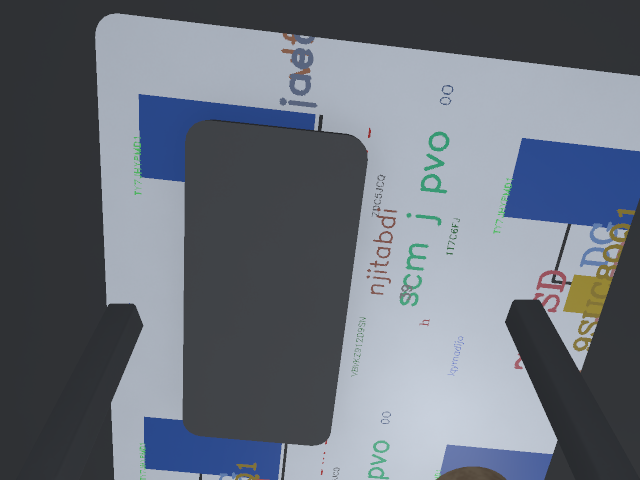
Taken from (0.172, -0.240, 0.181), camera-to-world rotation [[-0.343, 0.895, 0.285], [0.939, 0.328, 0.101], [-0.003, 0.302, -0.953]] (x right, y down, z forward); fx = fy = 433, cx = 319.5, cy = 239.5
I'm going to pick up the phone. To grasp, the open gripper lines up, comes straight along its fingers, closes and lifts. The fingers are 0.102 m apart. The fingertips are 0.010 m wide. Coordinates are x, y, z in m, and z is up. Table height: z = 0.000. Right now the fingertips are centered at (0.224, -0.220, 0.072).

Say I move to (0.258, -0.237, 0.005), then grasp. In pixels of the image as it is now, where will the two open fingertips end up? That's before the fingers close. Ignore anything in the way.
(147, 296) and (376, 294)

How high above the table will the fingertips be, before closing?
0.005 m

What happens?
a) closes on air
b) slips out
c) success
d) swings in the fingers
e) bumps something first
c
